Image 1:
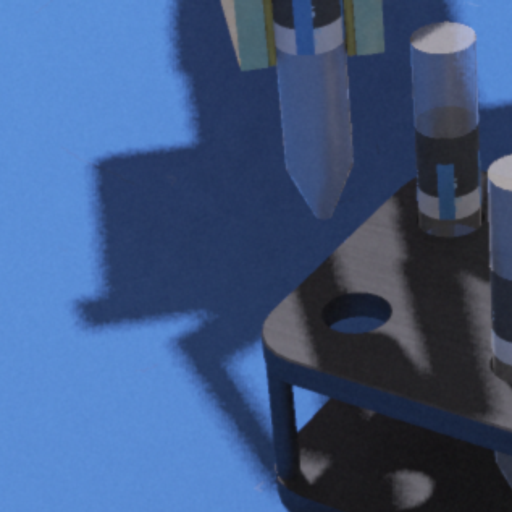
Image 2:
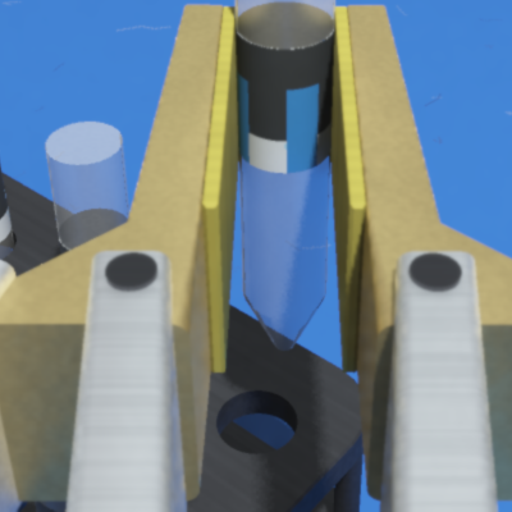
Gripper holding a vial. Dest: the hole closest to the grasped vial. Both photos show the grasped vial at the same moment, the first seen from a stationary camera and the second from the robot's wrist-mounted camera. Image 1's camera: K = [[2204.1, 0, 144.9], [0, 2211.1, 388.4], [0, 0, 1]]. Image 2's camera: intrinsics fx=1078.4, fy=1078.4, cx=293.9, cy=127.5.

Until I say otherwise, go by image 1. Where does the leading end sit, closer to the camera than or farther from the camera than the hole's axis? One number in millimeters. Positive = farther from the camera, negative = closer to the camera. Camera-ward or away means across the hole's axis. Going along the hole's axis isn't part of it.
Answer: +2.5

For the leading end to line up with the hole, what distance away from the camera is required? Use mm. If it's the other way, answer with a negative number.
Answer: -2.5

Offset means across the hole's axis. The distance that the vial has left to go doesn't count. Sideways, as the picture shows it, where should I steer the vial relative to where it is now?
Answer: Further right

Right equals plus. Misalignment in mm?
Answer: -5.0 mm
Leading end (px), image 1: (323, 215)
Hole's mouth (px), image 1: (356, 312)
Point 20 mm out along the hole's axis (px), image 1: (350, 227)
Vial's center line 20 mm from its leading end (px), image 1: (316, 124)
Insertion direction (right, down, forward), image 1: [0.12, 0.80, 0.59]
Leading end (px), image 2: (284, 343)
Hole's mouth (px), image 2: (256, 421)
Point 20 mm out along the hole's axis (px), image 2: (255, 337)
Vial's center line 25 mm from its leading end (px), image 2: (284, 219)
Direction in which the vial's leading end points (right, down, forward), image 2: [-0.01, 0.83, 0.56]
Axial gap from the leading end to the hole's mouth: 21.6 mm
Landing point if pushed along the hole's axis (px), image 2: (284, 434)
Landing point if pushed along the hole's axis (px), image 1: (331, 307)

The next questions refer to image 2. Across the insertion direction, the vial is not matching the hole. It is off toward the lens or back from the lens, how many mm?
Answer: Toward the lens, 3.0 mm.

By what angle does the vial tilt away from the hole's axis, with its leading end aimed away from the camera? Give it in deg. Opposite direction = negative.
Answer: 0
